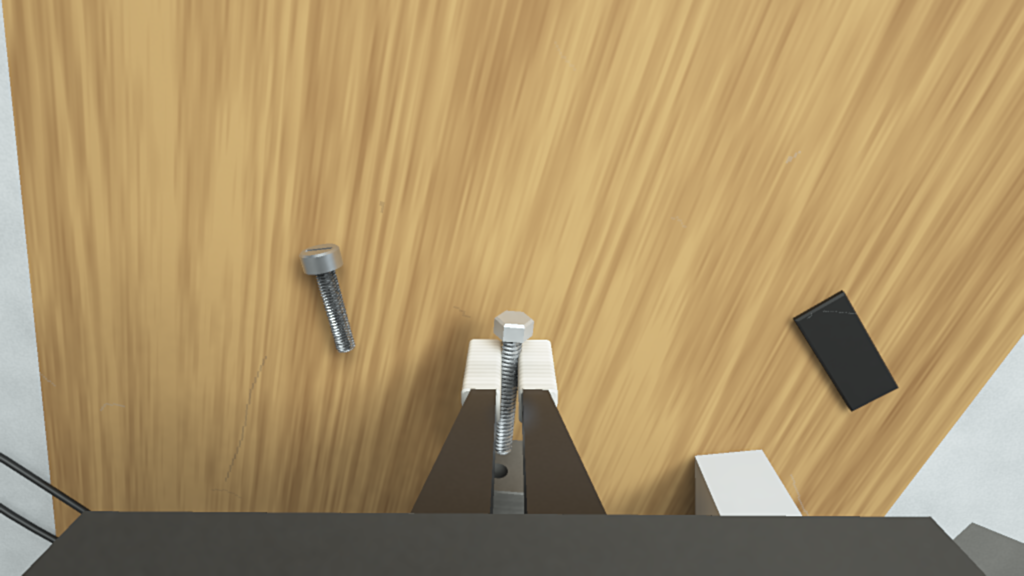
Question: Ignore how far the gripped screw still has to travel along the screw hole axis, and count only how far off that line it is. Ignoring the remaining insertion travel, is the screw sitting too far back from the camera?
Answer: No.
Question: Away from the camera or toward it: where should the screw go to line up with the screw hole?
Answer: Away from it
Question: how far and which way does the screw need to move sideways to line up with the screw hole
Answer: 0.7 mm left
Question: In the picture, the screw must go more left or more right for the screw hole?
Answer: More left
